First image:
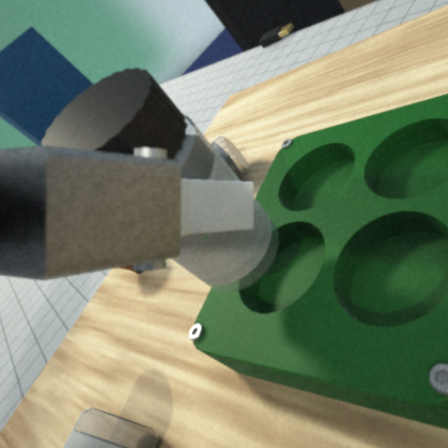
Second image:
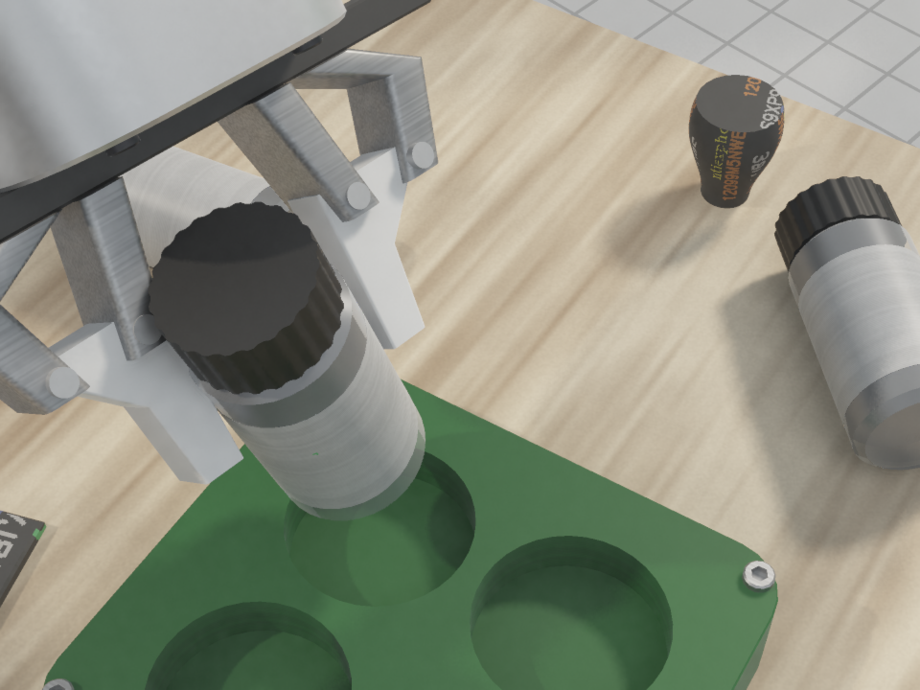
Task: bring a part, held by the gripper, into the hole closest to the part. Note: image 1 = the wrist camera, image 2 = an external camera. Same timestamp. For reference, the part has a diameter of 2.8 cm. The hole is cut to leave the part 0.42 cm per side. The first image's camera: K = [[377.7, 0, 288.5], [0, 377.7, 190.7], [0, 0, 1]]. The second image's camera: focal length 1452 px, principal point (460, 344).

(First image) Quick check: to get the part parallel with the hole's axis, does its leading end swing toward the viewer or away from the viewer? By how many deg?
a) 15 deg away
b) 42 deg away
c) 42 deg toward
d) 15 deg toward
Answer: d
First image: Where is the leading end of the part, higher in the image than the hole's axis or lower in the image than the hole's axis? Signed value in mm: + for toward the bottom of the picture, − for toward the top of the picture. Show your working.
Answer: Leading end at (241, 252), hole at (279, 263)
Gap along the axis ≈ 16.3 mm
Pushed straight in, it lands at (271, 278)
Its miss has a component of 16.4 px toward the bottom of the picture
Scale that way ≈ 2.95 px/mm
Offset = 16.4 / 2.95 = 5.6 mm
So: 5.6
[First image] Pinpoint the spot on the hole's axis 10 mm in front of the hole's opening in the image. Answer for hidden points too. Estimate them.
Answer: (262, 248)
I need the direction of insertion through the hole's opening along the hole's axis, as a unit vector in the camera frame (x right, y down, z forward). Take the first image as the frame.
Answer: [0.56, 0.63, 0.54]
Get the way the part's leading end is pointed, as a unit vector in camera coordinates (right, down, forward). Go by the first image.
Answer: [0.38, 0.57, 0.73]
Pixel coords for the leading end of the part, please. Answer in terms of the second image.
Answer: (353, 453)
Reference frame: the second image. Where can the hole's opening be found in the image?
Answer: (379, 521)
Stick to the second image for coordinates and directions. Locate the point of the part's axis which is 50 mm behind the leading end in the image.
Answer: (260, 316)
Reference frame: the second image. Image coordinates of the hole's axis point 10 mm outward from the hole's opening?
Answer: (376, 491)
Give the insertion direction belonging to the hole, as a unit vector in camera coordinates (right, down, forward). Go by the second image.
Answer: [0.02, 0.64, 0.77]
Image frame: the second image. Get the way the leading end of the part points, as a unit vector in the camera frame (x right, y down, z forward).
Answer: [0.23, 0.48, 0.85]
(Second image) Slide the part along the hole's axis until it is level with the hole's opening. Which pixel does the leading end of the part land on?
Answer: (360, 503)
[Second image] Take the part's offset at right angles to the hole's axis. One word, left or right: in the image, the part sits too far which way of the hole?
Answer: left
